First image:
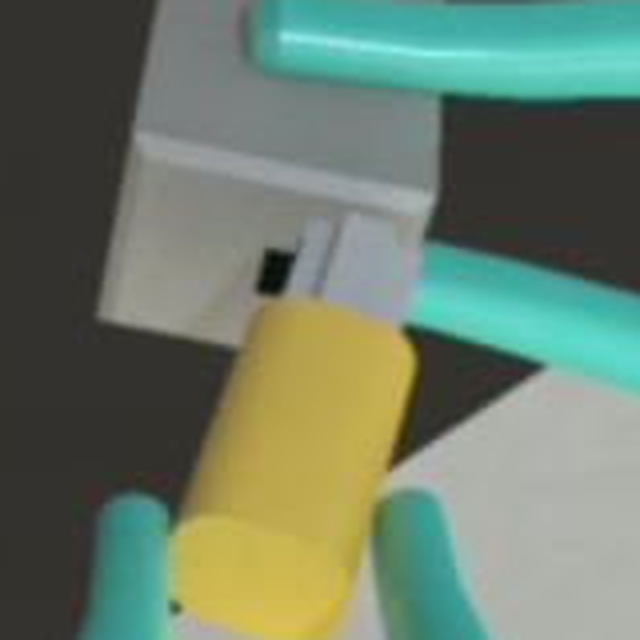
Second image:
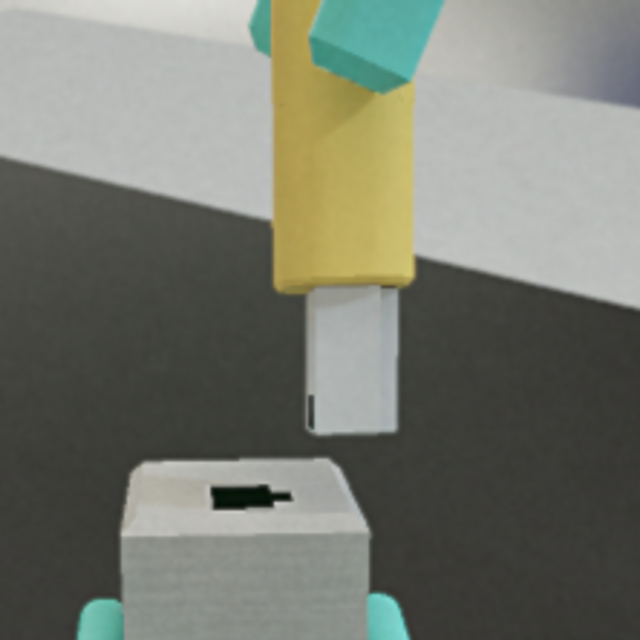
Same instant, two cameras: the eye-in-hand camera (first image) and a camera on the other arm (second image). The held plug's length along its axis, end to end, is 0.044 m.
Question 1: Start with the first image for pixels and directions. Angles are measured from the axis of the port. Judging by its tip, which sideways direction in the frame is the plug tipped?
Right

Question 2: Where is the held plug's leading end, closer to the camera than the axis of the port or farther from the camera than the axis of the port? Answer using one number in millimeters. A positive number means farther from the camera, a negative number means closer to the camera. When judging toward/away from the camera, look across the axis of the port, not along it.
-10

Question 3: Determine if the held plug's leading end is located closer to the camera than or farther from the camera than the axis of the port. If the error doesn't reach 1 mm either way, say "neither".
closer
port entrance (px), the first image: (313, 281)
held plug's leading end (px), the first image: (360, 258)
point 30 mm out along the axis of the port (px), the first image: (292, 488)
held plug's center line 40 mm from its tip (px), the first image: (266, 545)
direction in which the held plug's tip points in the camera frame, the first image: [0.26, -0.74, 0.63]
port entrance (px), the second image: (241, 497)
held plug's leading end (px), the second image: (342, 432)
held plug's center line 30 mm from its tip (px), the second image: (341, 137)
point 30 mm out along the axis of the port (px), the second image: (239, 213)
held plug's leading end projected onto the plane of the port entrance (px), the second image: (341, 501)
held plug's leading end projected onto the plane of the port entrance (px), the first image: (363, 209)

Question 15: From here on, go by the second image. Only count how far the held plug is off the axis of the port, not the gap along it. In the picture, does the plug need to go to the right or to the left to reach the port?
It needs to go to the left.

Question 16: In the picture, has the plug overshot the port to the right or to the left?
It has overshot to the right.
